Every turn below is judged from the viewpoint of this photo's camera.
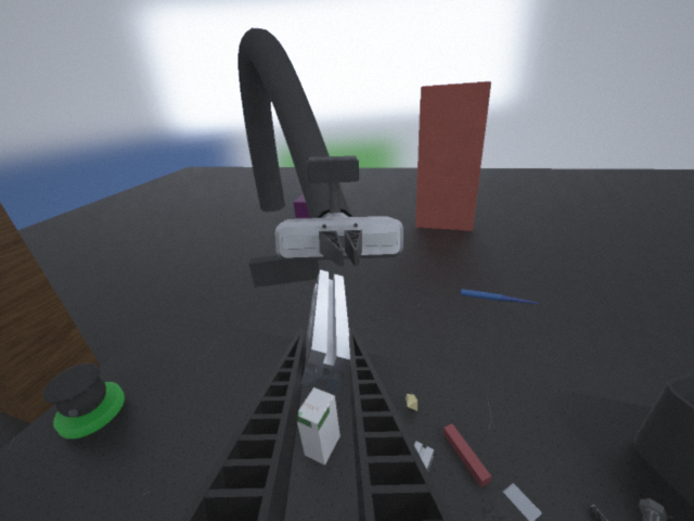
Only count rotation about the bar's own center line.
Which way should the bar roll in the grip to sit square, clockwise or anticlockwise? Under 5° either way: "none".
anticlockwise
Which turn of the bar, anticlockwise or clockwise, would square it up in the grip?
anticlockwise
